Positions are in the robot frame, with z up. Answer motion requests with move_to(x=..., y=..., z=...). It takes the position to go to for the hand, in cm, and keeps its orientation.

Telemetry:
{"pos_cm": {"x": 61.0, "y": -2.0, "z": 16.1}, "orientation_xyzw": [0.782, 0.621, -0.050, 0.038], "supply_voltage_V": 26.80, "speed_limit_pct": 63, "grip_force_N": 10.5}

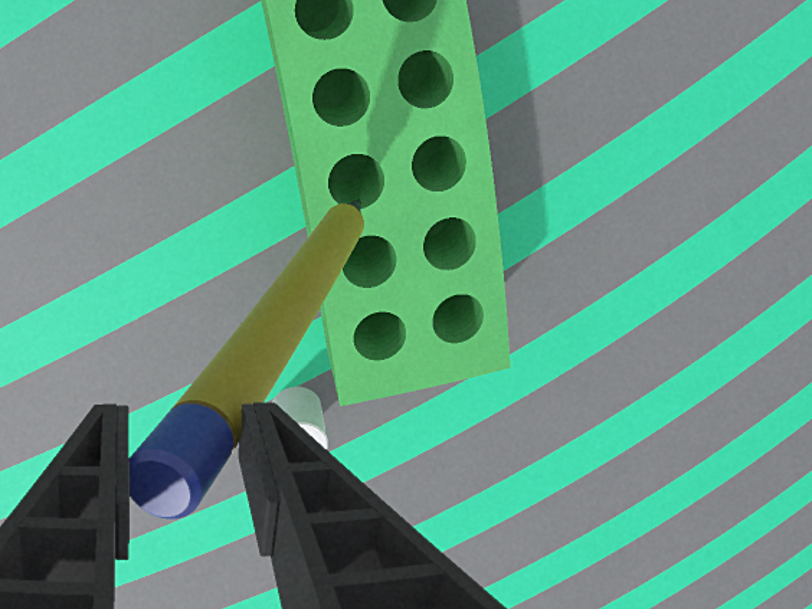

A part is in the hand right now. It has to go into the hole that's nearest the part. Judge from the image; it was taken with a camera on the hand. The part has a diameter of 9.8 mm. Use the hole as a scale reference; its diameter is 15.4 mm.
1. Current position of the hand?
{"x": 61.0, "y": -2.0, "z": 16.1}
